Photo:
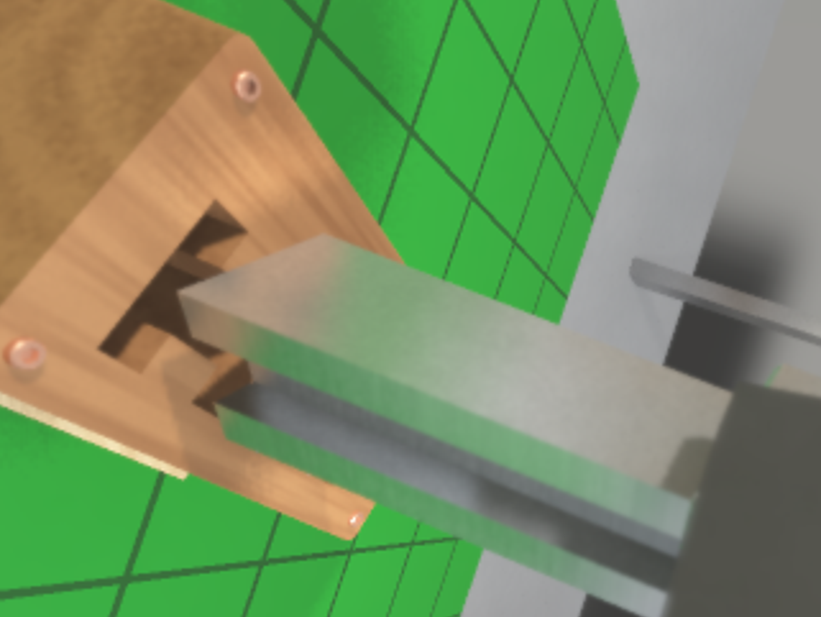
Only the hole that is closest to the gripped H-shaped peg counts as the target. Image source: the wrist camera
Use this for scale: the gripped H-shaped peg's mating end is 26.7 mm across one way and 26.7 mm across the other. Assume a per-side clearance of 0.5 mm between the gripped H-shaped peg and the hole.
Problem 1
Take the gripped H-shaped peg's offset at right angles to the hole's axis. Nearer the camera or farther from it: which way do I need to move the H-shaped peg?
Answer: Nearer the camera.
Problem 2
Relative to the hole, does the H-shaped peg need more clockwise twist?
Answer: No.
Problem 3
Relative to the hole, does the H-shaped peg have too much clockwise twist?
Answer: Yes.
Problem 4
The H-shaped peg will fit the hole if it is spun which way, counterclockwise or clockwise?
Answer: counterclockwise
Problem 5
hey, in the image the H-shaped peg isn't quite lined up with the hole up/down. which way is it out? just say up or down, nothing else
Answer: up
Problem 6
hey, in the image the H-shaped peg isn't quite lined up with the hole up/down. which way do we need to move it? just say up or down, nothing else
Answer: down
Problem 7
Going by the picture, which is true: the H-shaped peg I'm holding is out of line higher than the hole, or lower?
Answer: higher
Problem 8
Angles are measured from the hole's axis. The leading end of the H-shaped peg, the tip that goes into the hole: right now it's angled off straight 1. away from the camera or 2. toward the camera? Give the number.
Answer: 1
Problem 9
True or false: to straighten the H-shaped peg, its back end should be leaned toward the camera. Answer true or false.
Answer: false
